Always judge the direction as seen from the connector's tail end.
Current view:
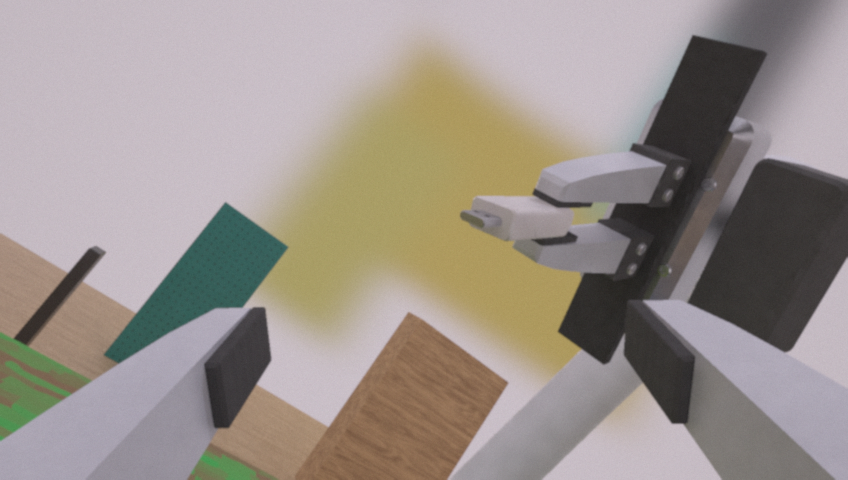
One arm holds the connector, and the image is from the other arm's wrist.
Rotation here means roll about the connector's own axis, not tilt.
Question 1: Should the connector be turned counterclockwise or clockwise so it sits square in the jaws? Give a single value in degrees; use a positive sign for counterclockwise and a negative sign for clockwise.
8
